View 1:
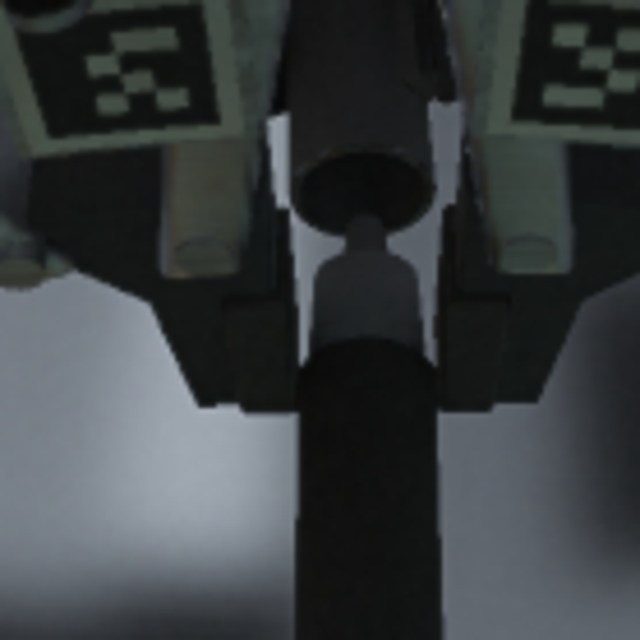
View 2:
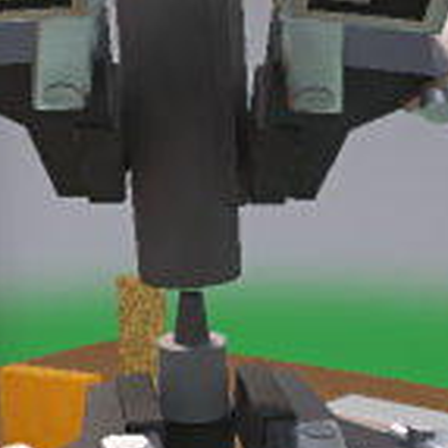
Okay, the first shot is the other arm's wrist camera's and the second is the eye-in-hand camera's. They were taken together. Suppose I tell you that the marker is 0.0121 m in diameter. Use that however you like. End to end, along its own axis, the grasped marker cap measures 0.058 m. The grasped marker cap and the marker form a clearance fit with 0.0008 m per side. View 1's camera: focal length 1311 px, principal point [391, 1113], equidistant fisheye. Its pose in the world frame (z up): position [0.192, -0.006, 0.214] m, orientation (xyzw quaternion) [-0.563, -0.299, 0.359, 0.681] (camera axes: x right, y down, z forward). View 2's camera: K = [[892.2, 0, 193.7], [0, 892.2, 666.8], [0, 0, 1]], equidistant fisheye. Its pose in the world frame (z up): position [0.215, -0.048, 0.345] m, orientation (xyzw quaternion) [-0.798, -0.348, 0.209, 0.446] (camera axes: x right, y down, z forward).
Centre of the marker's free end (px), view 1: [365, 225]
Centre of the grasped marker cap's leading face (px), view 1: [362, 194]
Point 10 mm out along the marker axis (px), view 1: [365, 161]
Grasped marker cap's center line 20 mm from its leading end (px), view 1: [355, 80]
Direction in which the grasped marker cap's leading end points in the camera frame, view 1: [0.05, 1.00, -0.08]
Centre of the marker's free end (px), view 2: [190, 292]
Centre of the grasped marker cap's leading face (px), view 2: [190, 277]
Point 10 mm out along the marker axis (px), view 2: [189, 231]
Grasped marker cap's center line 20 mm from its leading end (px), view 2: [181, 150]
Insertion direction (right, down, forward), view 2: [0.02, 0.77, 0.64]
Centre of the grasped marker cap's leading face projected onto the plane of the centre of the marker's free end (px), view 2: [190, 295]
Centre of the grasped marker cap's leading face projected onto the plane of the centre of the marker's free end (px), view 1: [362, 214]
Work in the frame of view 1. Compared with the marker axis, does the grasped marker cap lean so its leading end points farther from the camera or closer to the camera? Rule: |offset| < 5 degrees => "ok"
ok
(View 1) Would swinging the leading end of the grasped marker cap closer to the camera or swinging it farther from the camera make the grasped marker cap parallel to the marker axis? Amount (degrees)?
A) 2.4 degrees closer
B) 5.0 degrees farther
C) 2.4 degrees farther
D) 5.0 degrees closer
C
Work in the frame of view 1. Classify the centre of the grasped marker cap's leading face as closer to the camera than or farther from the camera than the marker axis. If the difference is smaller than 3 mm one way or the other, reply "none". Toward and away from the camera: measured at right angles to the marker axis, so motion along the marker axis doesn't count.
none
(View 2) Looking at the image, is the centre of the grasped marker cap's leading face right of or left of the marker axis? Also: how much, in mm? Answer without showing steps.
0.0 mm
